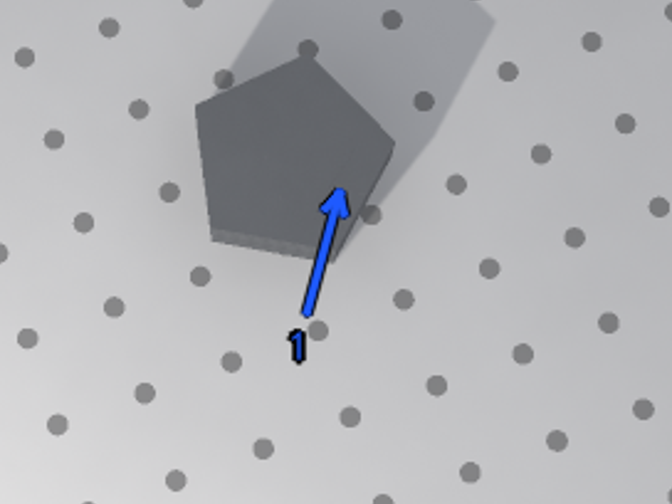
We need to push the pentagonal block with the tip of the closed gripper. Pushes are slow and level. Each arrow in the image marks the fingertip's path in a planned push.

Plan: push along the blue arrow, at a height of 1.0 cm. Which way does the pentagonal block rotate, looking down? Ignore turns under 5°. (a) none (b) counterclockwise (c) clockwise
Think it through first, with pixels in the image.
The push goes from (306, 312) to (339, 192).
In the image, it goes mostly up.
The center of mass is at (288, 163).
The push's line passes right of the center of mass.
Pushing up, right of the center of mass, turns it counterclockwise.
Answer: b
